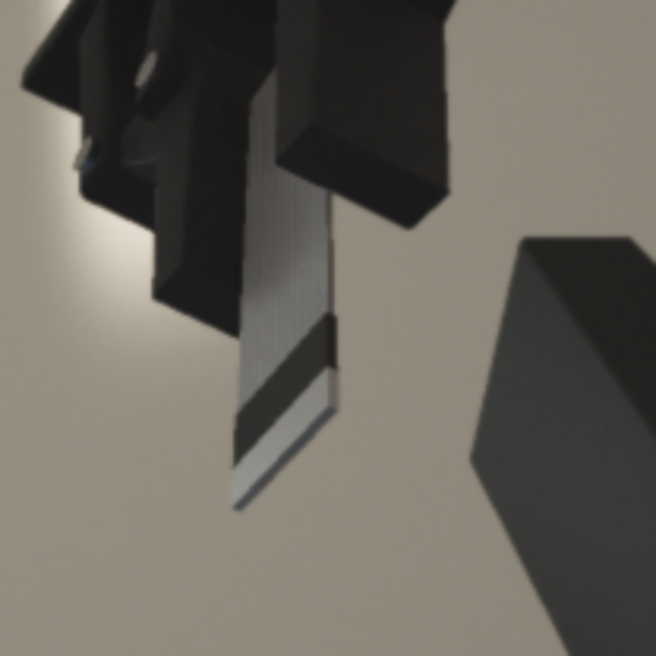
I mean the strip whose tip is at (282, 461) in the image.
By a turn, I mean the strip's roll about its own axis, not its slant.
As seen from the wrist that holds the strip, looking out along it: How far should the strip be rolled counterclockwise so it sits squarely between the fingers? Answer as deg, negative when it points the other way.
5
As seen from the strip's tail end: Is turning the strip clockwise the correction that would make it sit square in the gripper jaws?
No
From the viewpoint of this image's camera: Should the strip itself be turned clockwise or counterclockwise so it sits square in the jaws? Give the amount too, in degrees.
5° clockwise
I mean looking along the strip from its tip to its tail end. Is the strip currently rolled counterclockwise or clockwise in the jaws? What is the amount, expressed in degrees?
5° counterclockwise
